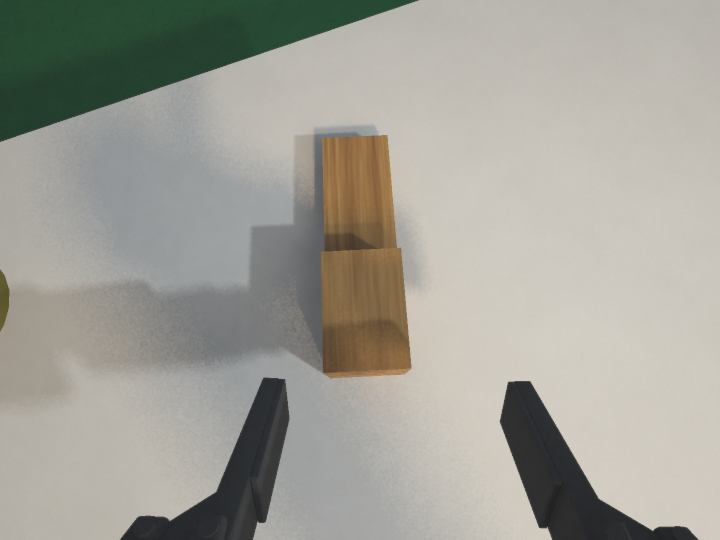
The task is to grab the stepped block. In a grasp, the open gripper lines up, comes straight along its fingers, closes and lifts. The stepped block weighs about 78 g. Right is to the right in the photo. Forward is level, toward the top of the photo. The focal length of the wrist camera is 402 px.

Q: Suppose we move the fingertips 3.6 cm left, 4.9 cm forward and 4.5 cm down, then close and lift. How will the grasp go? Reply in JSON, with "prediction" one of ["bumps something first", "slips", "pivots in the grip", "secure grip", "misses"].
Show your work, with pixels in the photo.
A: Open fingertips: [238, 298] and [391, 300]
Their height above the table: 2.0 cm
Way in: a finger hits the stepped block at [410, 354].
Answer: {"prediction": "bumps something first"}

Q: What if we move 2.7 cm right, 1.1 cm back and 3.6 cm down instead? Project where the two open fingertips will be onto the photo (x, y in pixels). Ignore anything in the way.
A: [363, 426] and [542, 428]

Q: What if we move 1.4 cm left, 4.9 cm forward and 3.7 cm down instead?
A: [278, 295] and [437, 297]

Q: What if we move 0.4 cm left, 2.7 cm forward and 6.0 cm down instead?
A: [304, 346] and [453, 347]

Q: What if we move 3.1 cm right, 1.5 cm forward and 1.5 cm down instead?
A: [371, 361] and [564, 363]

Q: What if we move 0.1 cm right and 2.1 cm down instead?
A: [298, 399] and [488, 402]

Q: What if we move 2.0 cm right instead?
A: [343, 398] and [559, 401]

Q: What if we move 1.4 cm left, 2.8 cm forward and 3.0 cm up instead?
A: [230, 303] and [478, 305]
